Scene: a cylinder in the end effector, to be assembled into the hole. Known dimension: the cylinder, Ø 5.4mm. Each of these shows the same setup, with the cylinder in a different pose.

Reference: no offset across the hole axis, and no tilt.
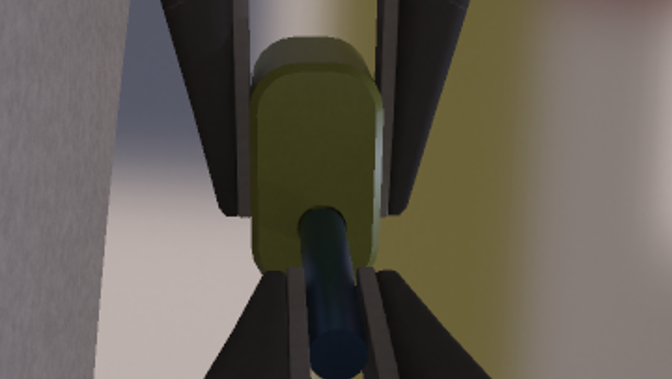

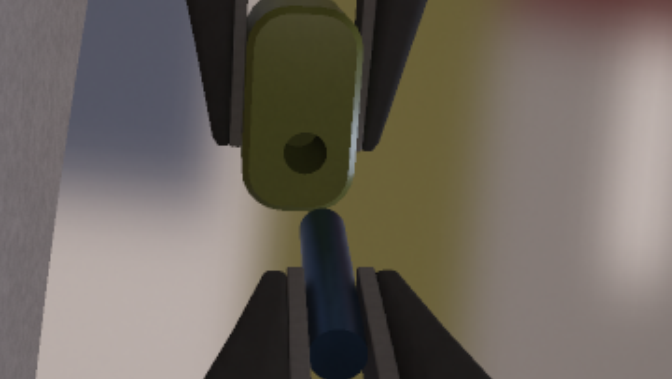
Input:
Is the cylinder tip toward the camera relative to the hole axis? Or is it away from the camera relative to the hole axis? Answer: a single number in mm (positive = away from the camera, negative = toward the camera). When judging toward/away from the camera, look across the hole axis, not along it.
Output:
+4.3
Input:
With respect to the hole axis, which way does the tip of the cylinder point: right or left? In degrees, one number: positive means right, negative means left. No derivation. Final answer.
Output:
+3

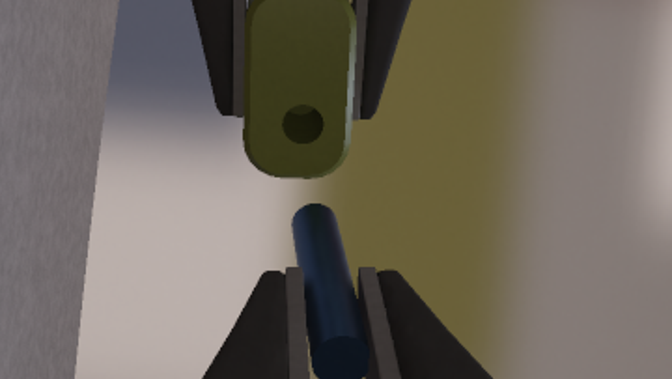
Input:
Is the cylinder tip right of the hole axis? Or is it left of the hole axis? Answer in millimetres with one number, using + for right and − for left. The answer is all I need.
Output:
+0.3
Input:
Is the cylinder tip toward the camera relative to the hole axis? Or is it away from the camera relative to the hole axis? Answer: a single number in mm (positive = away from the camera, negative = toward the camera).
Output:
+4.0
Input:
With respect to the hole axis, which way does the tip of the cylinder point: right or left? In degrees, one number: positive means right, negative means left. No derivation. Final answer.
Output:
-3

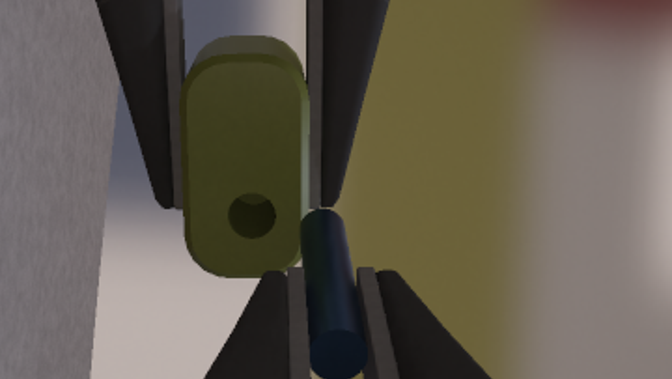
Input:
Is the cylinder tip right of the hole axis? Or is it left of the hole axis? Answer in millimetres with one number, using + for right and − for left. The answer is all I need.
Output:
+8.3
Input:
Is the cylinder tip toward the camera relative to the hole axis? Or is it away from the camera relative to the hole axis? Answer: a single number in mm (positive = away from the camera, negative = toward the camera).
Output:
+1.0
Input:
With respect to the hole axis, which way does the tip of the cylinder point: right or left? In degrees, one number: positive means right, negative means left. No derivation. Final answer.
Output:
+1
